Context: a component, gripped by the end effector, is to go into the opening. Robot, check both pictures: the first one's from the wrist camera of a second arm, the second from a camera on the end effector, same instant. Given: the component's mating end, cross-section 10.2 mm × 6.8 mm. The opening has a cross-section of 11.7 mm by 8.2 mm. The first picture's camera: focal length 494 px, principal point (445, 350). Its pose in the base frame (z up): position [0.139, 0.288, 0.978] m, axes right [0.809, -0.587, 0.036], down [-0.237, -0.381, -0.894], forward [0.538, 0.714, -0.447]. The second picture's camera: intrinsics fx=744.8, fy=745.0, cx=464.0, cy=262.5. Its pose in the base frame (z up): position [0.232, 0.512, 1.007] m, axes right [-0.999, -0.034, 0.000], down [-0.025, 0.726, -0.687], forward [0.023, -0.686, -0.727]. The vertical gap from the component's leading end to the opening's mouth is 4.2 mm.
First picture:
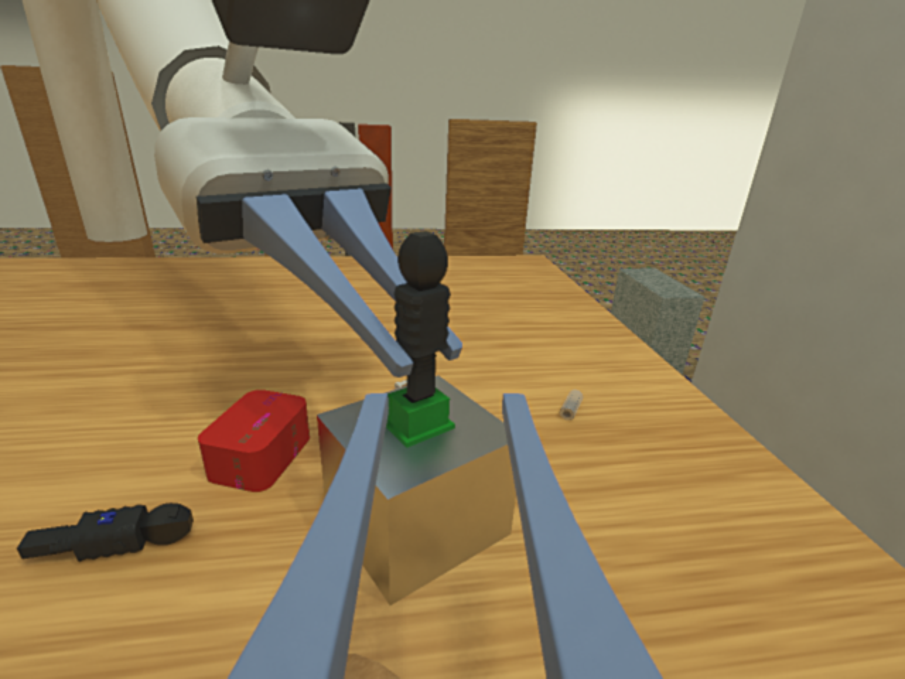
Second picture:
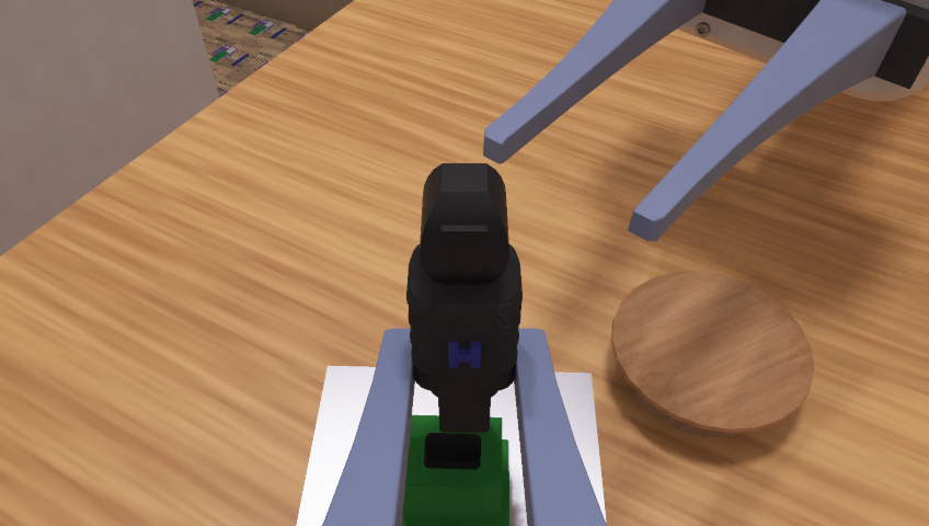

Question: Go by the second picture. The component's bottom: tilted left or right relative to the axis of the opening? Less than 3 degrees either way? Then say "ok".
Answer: ok
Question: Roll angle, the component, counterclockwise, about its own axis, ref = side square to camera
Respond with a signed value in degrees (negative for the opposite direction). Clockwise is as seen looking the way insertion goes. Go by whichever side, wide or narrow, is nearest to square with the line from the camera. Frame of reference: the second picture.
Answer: 0
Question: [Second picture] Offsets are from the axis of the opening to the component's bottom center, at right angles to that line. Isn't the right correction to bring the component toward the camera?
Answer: Yes
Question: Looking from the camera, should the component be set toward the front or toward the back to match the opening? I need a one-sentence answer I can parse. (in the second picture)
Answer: It should be set toward the front.
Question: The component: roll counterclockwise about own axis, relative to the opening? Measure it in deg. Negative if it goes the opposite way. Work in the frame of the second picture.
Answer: 2
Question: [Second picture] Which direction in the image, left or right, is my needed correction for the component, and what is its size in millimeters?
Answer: Left, 3 mm
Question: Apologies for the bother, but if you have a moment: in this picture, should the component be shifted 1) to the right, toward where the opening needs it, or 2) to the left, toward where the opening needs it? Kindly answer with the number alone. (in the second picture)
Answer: 2
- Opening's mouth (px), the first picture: (418, 395)
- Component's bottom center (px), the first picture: (420, 393)
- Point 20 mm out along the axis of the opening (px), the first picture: (418, 352)
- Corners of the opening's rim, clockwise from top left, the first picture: (401, 394), (424, 387), (435, 395), (411, 403)
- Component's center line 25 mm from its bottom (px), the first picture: (421, 338)
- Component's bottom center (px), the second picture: (464, 418)
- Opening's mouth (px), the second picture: (452, 450)
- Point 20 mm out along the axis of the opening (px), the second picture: (451, 397)
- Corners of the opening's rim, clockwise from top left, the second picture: (425, 432), (481, 434), (480, 469), (423, 468)
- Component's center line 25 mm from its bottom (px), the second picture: (464, 345)
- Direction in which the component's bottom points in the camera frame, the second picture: [0.00, 0.69, 0.73]
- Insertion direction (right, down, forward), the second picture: [0.00, 0.69, 0.73]
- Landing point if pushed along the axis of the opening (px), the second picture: (464, 429)
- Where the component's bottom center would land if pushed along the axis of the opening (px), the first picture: (420, 402)
